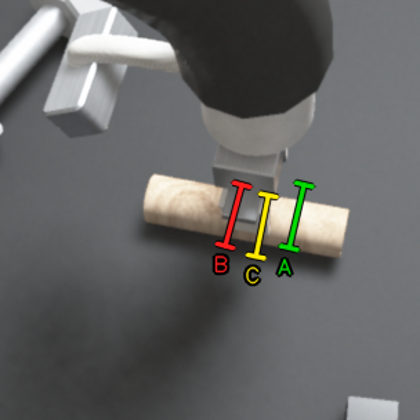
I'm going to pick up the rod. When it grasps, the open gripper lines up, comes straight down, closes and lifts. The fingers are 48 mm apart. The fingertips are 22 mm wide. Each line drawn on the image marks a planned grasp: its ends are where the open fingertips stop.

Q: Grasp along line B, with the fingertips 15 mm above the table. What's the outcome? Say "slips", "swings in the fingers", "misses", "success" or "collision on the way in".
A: success
